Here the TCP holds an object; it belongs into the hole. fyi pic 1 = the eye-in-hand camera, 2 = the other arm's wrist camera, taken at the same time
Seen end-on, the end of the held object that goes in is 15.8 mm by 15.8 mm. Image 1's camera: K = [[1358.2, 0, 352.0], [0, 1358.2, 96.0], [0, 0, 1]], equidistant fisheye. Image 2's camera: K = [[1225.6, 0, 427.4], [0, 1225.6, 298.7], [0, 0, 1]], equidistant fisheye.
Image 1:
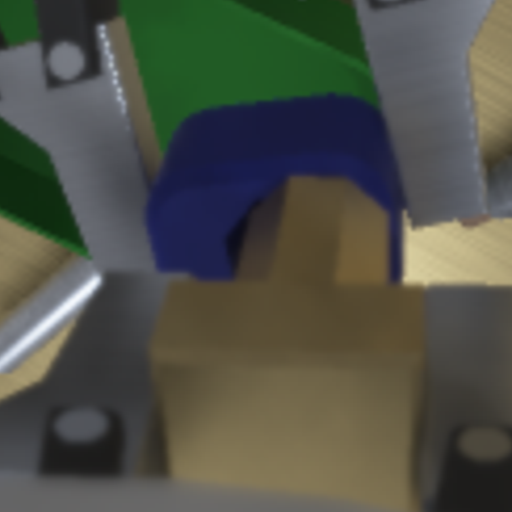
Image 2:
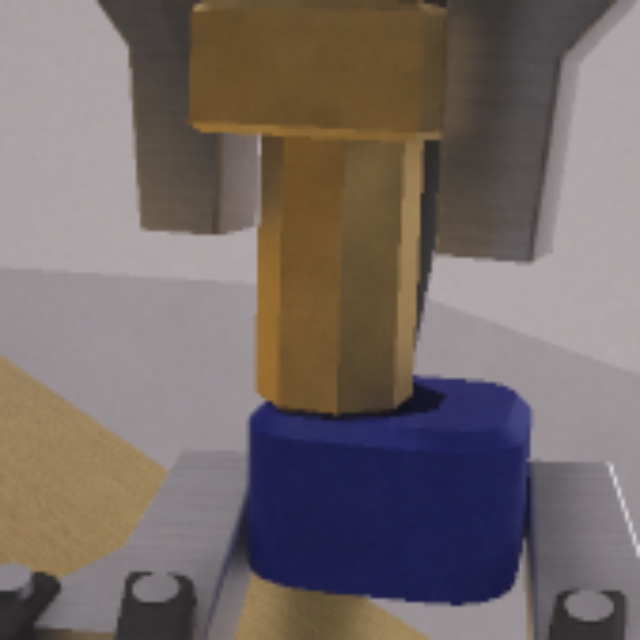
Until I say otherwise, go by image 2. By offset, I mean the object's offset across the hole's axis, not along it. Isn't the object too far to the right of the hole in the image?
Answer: No

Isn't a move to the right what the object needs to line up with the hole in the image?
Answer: Yes

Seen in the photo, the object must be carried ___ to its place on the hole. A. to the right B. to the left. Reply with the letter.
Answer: A

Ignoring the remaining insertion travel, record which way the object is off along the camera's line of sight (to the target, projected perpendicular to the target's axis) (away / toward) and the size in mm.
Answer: Toward, 1.9 mm

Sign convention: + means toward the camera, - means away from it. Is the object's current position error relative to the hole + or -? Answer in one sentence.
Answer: The error is +.

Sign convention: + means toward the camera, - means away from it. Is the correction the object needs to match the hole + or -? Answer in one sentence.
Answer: The correction is -.
